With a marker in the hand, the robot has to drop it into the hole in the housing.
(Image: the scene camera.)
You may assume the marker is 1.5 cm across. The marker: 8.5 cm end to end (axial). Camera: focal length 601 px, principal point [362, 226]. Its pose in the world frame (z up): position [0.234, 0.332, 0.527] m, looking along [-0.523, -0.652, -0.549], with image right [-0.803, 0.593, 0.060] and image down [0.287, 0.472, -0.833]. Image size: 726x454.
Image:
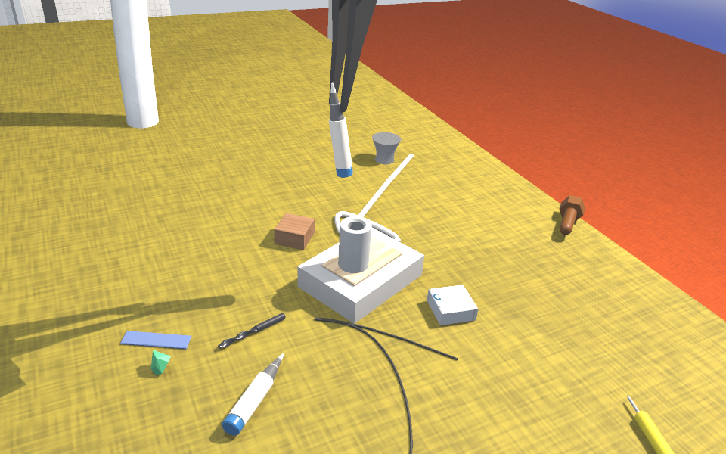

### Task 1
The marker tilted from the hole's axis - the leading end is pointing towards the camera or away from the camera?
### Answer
Towards
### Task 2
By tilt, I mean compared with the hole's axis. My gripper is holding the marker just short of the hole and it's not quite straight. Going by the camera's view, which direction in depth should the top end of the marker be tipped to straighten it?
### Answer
Toward the camera
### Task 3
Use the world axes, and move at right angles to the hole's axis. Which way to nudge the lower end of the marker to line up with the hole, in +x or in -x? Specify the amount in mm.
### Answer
-x, 2.6 mm
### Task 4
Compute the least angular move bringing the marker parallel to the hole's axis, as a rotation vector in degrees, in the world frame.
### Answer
[-10, -5, 0]
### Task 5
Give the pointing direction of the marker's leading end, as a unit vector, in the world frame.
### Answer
[-0.09, 0.17, -0.98]
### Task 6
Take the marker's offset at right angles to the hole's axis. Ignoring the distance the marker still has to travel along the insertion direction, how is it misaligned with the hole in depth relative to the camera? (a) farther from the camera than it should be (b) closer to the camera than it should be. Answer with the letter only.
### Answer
a
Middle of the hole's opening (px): [355, 224]
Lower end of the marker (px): [344, 174]
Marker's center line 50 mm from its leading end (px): [337, 122]
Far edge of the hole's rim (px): [356, 220]
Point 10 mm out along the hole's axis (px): [356, 215]
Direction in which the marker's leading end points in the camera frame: [0.11, 0.87, 0.48]
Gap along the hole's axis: 45.6 mm
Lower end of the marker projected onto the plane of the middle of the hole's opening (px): [342, 216]
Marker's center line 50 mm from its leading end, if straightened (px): [347, 124]
